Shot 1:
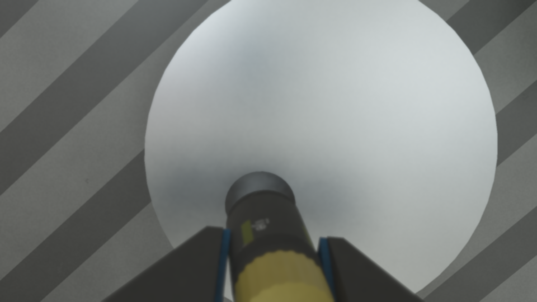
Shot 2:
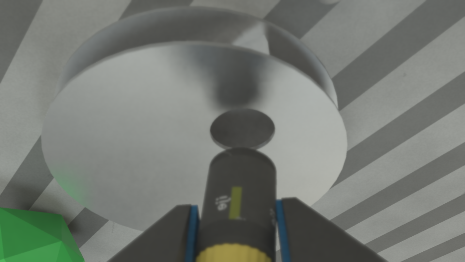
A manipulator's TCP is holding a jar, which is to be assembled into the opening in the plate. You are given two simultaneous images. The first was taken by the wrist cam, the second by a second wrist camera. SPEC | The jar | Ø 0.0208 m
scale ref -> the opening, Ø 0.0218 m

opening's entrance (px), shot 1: x=260, y=205
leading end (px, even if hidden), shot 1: x=263, y=221
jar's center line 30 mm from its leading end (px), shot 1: x=277, y=280
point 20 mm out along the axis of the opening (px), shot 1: x=261, y=227
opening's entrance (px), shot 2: x=242, y=131
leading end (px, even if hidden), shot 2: x=242, y=167
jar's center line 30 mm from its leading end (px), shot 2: x=236, y=250
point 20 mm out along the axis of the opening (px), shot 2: x=245, y=180
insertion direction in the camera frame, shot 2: [-0.03, -0.74, 0.67]
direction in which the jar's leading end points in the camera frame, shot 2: [0.08, -0.66, 0.75]
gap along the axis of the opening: 14.9 mm
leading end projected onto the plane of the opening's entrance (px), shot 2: x=241, y=131
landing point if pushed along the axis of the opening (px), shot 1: x=261, y=206
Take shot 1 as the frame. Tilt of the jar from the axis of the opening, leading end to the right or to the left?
left
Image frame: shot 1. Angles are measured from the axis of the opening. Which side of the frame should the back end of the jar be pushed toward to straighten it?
Left
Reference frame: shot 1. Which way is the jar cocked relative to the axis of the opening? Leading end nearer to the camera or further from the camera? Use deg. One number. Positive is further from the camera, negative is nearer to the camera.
-8
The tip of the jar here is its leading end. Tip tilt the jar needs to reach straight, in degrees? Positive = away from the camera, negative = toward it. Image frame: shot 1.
+8°
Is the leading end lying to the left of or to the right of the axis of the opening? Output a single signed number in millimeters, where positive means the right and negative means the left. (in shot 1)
+0.4
